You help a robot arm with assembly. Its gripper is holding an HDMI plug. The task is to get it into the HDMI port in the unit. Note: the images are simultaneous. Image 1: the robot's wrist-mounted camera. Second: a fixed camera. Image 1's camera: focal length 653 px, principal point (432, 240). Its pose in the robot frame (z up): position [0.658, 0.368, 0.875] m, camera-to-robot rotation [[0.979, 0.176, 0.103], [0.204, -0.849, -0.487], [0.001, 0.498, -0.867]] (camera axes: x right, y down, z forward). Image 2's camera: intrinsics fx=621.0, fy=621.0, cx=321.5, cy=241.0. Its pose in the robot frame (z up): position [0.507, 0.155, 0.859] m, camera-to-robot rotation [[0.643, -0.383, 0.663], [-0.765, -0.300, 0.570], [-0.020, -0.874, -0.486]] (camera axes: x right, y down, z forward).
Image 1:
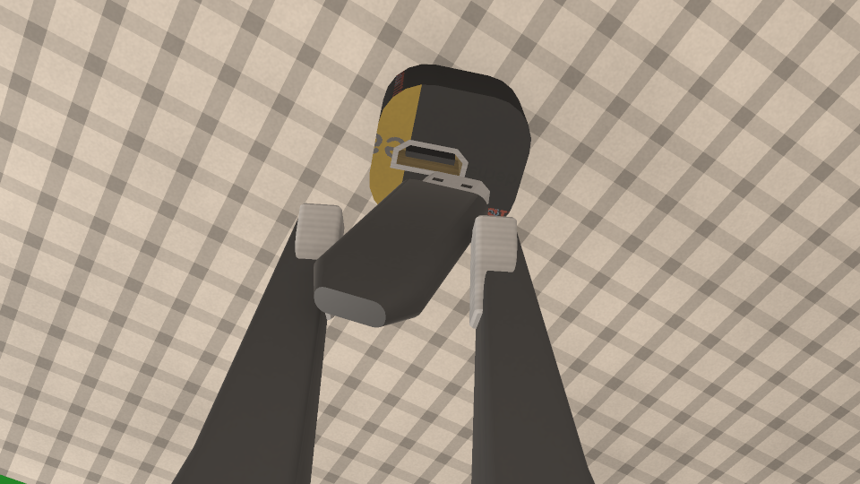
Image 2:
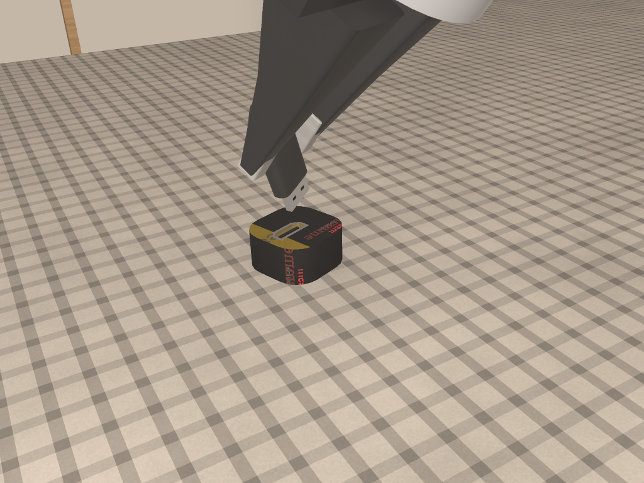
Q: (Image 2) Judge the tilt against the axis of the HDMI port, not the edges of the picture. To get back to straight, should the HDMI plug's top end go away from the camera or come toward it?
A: Away

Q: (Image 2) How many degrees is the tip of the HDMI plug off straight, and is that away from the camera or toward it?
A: 16.8°, away from the camera

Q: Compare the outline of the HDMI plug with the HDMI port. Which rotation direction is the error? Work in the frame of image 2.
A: Counterclockwise

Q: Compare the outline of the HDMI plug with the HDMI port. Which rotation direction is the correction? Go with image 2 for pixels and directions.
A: Clockwise

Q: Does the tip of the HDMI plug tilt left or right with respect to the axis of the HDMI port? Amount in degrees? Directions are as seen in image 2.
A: Right, 12.8°

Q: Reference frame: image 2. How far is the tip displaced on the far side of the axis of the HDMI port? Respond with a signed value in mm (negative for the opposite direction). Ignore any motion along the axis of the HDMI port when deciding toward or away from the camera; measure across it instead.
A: 4.4

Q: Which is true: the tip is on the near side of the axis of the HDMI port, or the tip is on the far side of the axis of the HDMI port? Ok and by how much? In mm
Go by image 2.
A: Far side, 4.4 mm
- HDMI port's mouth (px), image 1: (430, 159)
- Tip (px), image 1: (457, 185)
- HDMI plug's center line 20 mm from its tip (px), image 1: (422, 225)
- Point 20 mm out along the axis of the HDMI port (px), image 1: (430, 199)
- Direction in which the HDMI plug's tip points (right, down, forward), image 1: [0.36, -0.43, 0.83]
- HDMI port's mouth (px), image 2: (288, 230)
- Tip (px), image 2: (296, 199)
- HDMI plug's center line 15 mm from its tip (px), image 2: (286, 172)
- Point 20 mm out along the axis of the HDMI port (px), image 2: (286, 185)
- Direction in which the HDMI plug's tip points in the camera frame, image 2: [0.22, 0.67, 0.71]
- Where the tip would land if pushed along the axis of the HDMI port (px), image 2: (297, 224)
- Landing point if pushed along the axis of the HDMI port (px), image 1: (456, 163)

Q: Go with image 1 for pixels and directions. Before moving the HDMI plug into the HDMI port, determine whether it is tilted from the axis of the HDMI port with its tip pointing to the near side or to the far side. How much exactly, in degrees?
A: Far side, 3.4°

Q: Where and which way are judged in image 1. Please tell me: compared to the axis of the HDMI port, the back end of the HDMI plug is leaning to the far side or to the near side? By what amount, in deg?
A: Near side, 3.4°
